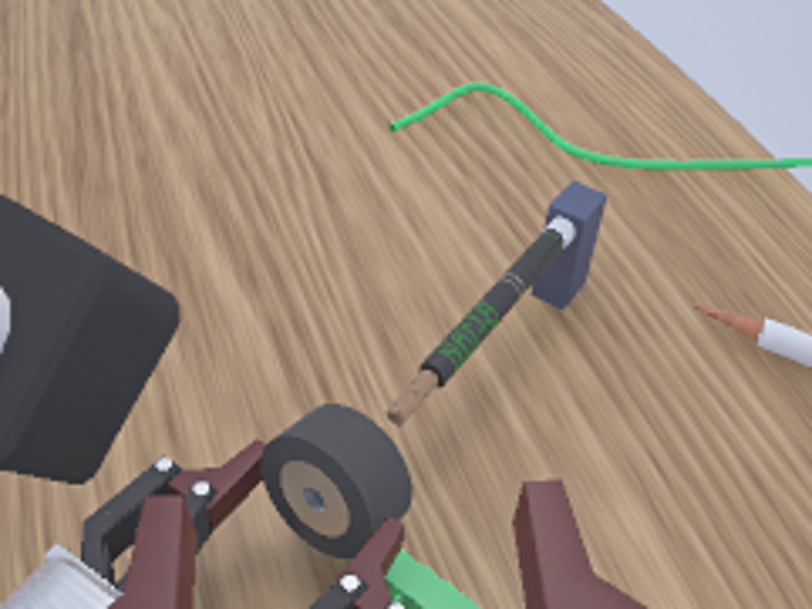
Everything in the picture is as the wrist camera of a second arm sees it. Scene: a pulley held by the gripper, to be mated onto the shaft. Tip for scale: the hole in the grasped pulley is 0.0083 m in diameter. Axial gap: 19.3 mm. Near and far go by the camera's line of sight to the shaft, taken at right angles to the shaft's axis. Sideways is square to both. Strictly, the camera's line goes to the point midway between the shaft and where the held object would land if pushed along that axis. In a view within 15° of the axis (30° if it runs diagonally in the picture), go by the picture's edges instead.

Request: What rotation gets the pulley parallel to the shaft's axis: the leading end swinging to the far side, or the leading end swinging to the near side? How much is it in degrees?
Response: near side, 7°
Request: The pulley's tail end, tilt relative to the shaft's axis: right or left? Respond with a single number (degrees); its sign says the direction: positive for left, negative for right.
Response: 7
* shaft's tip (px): (393, 418)
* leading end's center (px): (357, 463)
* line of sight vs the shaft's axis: 56°
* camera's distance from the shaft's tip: 28.4 cm
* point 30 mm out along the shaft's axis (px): (337, 480)
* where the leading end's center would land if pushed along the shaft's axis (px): (392, 424)
